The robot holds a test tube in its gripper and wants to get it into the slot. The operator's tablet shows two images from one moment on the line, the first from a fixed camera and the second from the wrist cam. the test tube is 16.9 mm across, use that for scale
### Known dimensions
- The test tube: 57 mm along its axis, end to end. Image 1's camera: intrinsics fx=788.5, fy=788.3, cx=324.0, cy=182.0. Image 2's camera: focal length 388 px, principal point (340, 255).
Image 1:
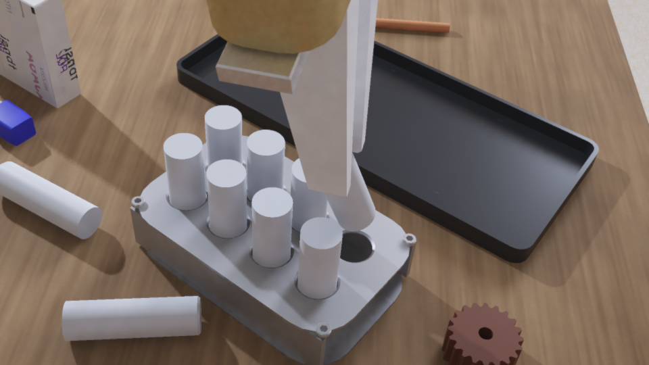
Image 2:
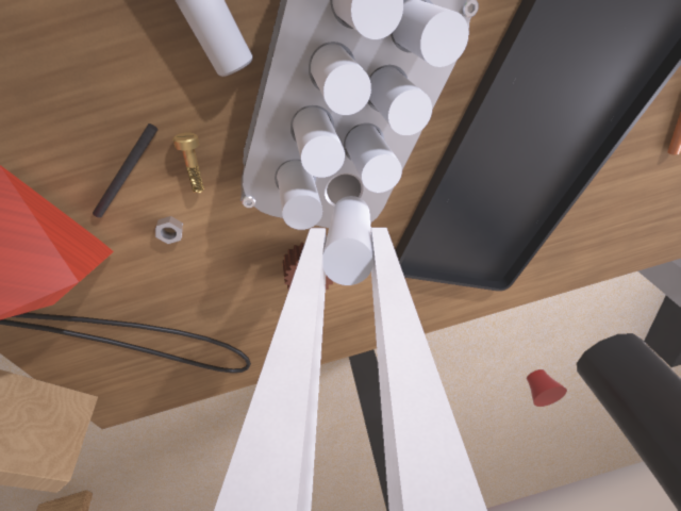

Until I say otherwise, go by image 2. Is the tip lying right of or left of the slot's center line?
left
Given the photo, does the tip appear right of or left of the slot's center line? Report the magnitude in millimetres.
left, 0.9 mm
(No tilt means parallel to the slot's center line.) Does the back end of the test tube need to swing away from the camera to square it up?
Yes
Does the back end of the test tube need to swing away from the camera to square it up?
Yes
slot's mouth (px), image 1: (352, 245)
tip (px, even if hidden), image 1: (356, 215)
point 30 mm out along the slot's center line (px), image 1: (359, 199)
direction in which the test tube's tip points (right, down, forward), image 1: [0.27, 0.57, 0.77]
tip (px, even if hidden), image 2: (351, 213)
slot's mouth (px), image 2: (344, 190)
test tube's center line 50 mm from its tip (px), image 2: (348, 254)
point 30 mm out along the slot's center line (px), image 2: (357, 223)
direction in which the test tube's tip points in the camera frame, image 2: [0.05, -0.38, 0.92]
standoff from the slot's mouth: 21.0 mm
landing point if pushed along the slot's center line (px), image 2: (342, 191)
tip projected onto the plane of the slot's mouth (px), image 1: (352, 247)
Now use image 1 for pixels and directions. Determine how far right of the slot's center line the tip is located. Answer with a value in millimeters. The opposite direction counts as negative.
0.0
